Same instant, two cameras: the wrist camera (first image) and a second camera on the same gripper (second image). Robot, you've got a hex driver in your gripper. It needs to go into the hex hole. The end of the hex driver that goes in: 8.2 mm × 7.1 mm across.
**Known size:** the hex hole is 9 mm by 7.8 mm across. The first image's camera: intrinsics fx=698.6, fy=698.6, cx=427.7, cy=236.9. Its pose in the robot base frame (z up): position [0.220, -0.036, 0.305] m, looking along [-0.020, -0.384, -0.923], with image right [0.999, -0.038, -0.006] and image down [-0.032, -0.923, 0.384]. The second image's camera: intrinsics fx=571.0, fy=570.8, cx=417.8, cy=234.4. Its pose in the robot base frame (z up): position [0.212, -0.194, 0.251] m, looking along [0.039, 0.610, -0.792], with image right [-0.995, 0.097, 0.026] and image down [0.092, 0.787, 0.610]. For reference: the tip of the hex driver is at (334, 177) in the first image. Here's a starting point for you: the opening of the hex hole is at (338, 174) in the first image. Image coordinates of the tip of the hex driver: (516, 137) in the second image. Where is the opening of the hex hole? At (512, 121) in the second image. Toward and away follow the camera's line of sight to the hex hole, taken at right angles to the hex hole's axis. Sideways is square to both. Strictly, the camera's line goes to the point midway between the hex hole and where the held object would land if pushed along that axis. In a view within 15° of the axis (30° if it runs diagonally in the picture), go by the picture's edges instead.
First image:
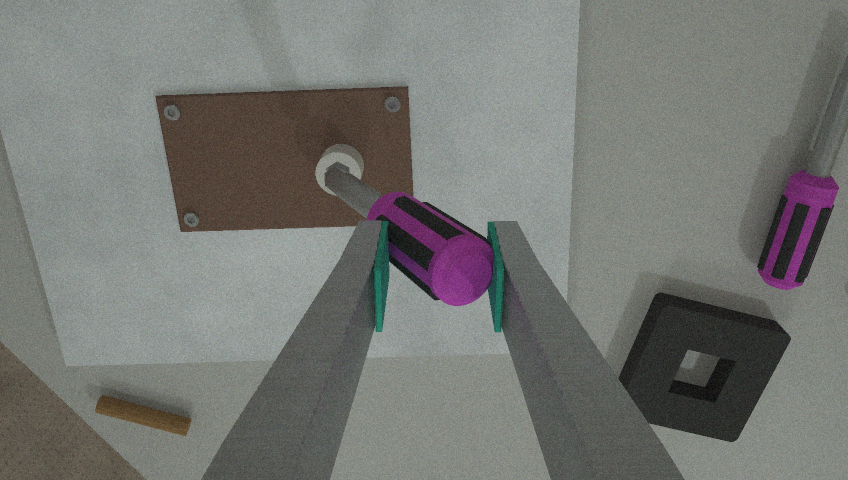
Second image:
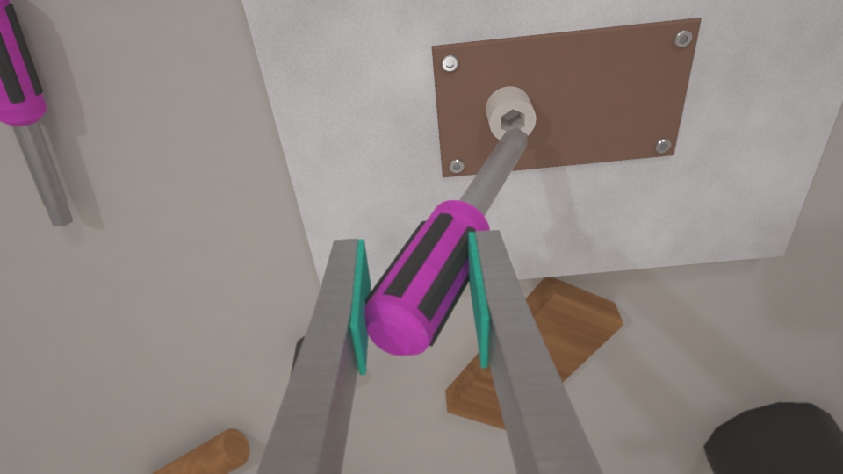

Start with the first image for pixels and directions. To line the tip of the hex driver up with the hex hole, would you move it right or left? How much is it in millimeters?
Right, 0.7 mm
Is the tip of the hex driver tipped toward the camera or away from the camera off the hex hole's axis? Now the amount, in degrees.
Away, 14°
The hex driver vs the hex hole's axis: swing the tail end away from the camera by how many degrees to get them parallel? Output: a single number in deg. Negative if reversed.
14
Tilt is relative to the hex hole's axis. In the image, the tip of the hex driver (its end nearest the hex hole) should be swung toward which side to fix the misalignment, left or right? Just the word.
right
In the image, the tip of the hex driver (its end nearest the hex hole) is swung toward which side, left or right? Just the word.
left
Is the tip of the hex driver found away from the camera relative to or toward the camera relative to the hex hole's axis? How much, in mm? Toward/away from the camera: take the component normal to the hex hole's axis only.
Toward, 1.3 mm
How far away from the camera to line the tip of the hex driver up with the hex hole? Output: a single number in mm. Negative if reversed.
1.3
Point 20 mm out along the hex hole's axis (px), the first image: (330, 193)
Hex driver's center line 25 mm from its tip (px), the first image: (362, 198)
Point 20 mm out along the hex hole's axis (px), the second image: (523, 151)
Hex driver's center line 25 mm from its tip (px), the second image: (490, 179)
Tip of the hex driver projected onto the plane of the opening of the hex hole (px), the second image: (512, 125)
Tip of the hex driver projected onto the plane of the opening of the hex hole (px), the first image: (337, 170)
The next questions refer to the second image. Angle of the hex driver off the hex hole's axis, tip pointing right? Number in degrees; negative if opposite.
26
